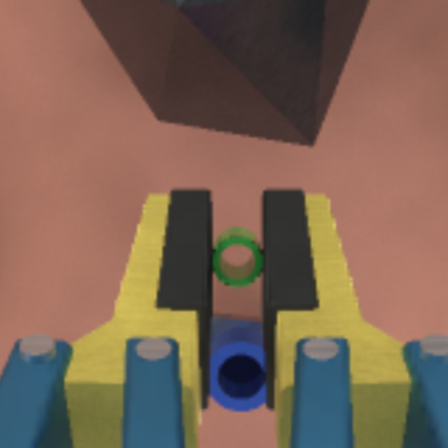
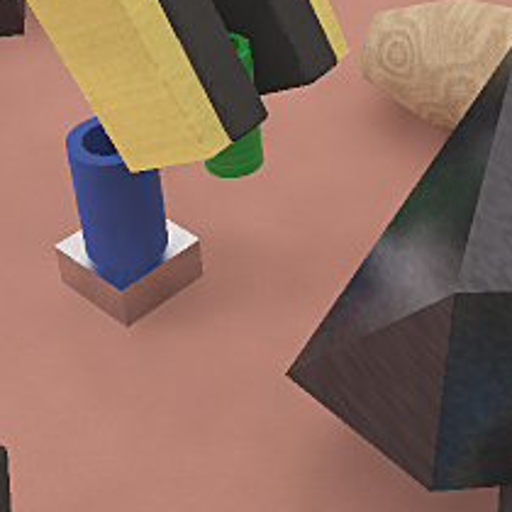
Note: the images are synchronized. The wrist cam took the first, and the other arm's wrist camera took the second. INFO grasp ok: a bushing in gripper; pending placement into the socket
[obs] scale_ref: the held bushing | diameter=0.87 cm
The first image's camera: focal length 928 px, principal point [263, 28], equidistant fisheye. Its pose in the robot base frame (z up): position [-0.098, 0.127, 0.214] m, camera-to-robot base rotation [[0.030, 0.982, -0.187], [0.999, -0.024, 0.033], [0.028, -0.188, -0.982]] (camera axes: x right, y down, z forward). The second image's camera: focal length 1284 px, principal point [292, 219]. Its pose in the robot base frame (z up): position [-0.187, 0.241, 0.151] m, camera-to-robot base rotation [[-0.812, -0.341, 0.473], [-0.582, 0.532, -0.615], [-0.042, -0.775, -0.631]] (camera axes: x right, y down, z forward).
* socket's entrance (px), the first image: [240, 377]
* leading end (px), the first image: [237, 249]
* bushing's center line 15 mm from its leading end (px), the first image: [237, 259]
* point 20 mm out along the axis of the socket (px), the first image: [241, 398]
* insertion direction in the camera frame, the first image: [-0.03, 0.19, 0.98]
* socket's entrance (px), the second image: [110, 138]
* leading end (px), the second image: [234, 160]
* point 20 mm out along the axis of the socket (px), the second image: [92, 27]
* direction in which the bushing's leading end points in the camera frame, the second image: [0.09, 0.79, 0.60]
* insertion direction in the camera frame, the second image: [0.04, 0.78, 0.63]
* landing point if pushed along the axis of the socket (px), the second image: [237, 191]
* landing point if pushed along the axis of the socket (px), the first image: [237, 248]
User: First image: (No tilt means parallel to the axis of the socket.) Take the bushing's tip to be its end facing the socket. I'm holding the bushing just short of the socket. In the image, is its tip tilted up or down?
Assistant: Up
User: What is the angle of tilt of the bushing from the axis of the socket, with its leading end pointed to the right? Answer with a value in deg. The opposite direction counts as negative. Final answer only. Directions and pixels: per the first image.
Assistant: -0.2
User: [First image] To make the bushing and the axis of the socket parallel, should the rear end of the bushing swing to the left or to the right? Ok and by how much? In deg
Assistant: left, 0.2°
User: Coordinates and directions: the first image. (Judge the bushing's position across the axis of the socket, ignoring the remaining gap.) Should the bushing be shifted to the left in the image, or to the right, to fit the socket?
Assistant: It should be shifted to the right.
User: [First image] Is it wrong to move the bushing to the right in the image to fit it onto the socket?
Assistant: No
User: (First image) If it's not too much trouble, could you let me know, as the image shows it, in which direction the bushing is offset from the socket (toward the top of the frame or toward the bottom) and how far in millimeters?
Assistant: Toward the top of the frame, 25 mm
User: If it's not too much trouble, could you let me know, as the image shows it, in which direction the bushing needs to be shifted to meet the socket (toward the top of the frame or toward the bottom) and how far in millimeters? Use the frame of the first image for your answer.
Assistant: Toward the bottom of the frame, 25 mm
